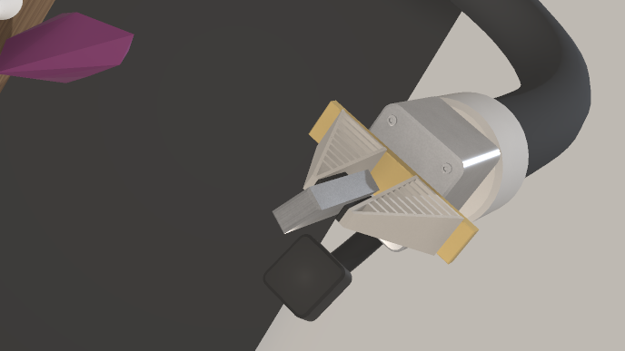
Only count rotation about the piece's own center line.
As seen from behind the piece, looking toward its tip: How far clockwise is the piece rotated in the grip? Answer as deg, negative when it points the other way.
-20
